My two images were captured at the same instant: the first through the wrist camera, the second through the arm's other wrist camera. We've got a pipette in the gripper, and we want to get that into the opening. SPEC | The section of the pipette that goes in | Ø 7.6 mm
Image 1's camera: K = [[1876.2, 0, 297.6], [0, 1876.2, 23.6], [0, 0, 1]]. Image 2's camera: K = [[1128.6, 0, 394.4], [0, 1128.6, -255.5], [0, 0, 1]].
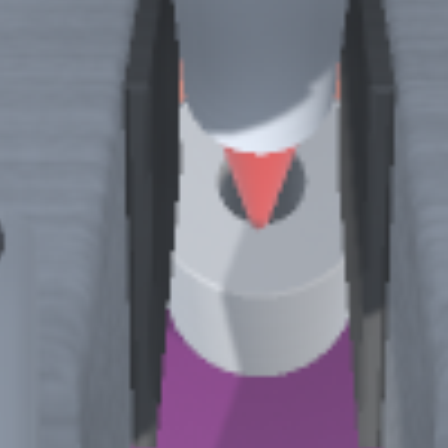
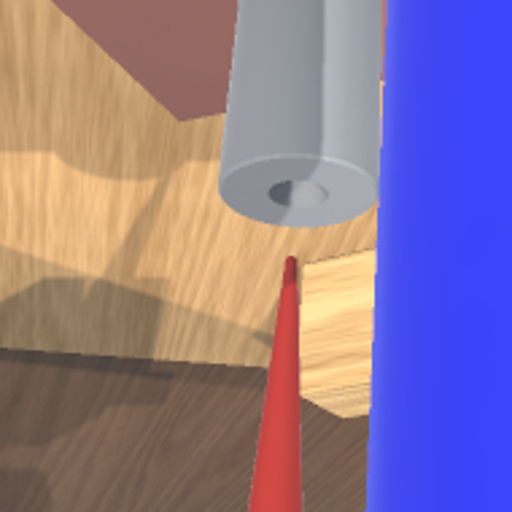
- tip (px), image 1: (259, 220)
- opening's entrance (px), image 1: (261, 181)
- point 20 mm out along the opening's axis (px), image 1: (262, 115)
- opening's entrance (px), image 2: (298, 194)
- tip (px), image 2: (291, 258)
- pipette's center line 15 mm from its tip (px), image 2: (282, 394)
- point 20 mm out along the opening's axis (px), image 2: (288, 356)
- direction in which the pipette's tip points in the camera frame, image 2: [0.00, -0.69, 0.72]
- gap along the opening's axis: 11.1 mm
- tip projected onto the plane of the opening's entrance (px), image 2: (297, 171)
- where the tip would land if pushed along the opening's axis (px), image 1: (258, 251)
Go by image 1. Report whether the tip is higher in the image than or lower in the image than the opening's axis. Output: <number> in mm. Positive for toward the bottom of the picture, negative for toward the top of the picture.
6.6
